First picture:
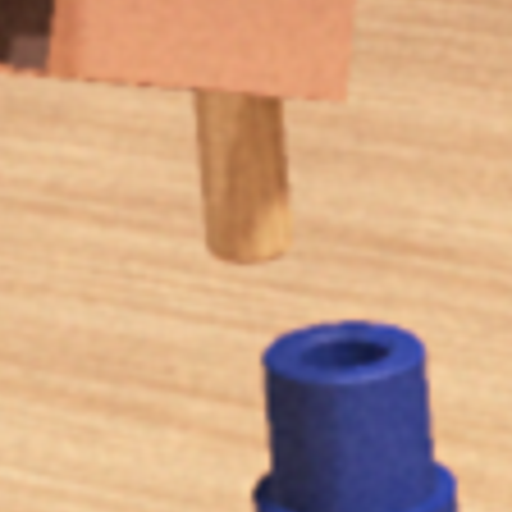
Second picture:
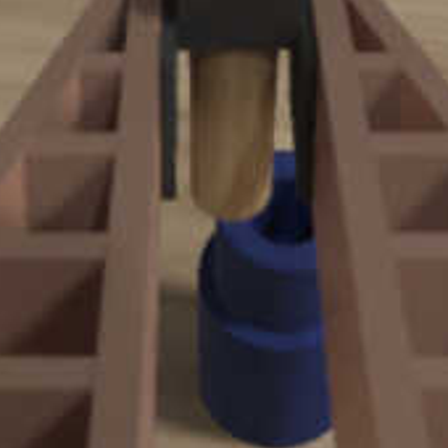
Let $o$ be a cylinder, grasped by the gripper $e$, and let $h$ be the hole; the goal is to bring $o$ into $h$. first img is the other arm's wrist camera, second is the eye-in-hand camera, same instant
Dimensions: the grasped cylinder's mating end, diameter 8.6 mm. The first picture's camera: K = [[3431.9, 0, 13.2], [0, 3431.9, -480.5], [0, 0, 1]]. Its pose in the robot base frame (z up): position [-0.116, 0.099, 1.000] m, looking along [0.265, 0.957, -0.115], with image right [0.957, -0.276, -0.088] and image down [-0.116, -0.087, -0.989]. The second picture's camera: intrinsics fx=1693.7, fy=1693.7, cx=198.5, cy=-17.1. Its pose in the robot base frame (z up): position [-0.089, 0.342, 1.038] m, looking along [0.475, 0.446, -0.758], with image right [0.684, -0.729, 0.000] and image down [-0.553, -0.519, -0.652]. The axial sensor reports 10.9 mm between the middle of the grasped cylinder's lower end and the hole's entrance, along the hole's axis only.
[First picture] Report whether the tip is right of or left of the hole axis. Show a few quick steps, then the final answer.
Tip at (250, 252), hole at (343, 348)
Gap along the axis ≈ 10.9 mm
Pushed straight in, it lands at (259, 359)
Its miss has a component of 84.0 px left
Scale that way ≈ 10.18 px/mm
Offset = 84.0 / 10.18 = 8.3 mm
Answer: left

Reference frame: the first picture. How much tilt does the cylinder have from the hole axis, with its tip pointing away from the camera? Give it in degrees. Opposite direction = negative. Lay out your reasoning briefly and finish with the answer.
If it were straight, the cylinder would be seen about 71° from end-on
It's seen about 71° from end-on
Its tail end leans 71 - 71 = 0°
Answer: 0

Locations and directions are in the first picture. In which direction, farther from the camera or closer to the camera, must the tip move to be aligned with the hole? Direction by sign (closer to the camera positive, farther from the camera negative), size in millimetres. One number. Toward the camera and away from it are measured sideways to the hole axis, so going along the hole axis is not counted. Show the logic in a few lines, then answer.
The first picture: tip at (250, 252), hole at (343, 348)
The second picture: tip at (230, 190), hole at (287, 207)
Let g be the gap along the axis, d the offset away from the first picture's camera, and s the offset to the right in the first picture
s ≈ -8.3 mm
In the first picture it looks 9.7 mm out along the axis: 0.94 g + 0.35 d = 9.7
In the second picture it looks -6.1 mm across the axis (right is positive): -0.55 d + 0.84 s = -6.1
Solving: g = 10.9 mm, d = -1.6 mm
Answer: -1.6
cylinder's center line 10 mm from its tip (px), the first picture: (242, 153)
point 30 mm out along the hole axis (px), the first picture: (319, 53)
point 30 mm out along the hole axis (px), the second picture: (299, 40)
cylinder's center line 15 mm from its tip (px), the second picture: (232, 106)
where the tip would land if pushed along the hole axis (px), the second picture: (229, 245)

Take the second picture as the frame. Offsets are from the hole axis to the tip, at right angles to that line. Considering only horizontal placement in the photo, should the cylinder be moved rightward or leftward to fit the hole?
It should be moved rightward.

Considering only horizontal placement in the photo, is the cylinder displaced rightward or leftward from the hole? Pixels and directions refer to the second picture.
It's displaced leftward.

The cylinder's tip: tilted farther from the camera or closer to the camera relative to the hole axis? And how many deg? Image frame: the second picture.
0°

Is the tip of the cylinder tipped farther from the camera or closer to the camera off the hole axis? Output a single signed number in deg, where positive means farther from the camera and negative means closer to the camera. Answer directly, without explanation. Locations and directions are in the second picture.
0
